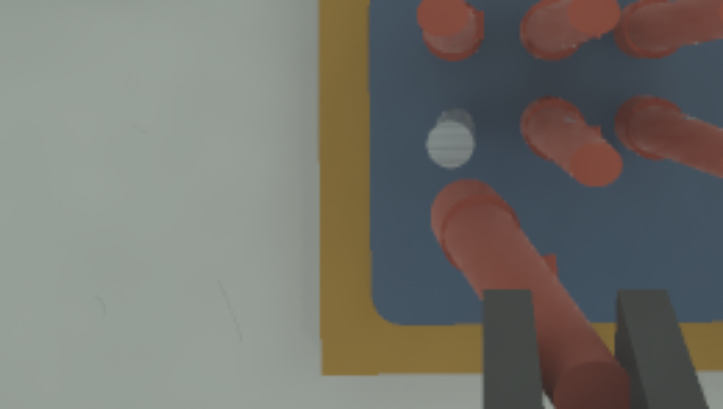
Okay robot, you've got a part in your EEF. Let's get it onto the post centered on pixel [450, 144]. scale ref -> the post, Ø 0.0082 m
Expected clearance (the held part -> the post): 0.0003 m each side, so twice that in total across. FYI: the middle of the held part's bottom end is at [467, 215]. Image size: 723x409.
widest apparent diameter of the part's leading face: 75 px
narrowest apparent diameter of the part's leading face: 72 px
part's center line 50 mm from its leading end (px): [515, 284]

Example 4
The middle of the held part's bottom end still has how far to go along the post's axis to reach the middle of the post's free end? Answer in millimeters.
Can't tell exactly when looking along the axis: roughly 0 to 10 mm. A side view would help.

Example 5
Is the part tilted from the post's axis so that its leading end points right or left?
left

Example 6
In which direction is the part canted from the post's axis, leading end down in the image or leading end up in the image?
up

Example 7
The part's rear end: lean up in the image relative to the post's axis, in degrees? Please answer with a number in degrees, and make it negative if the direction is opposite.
-2

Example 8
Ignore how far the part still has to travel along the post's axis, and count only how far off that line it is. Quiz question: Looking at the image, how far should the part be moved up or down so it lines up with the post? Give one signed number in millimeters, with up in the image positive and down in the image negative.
+12.3 mm

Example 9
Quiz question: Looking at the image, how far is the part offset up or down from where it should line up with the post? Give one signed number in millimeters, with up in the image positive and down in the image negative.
-12.3 mm
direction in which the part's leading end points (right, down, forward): [-0.13, -0.01, 0.99]
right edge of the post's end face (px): [473, 144]

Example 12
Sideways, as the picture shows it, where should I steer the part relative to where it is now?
Further left
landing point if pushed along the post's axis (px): [467, 214]
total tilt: 8°
